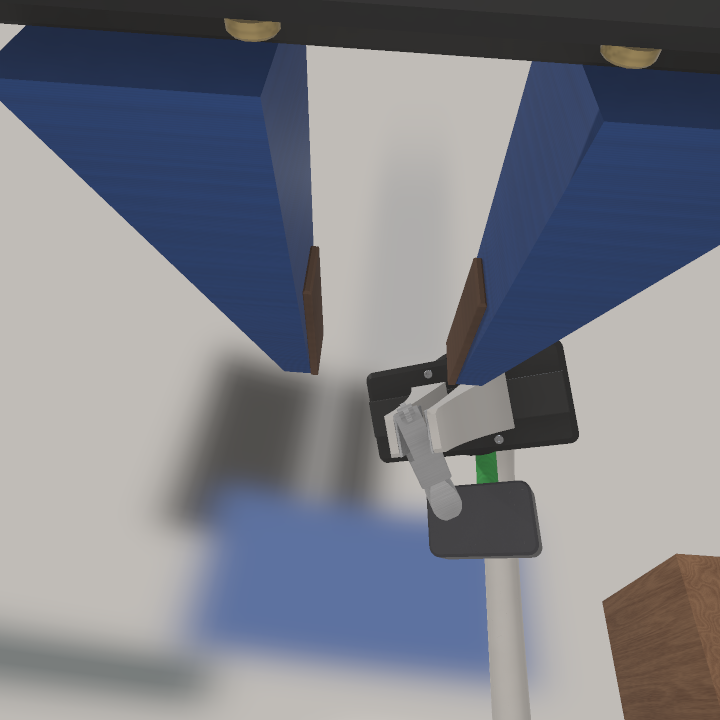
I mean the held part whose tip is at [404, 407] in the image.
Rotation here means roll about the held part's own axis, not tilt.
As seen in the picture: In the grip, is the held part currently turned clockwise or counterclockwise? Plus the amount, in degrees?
24 deg counterclockwise
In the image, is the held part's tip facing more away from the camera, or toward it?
Toward
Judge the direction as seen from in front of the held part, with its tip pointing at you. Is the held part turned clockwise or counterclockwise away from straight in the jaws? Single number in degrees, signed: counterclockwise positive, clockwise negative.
24
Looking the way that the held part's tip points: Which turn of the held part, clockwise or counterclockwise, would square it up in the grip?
Counterclockwise
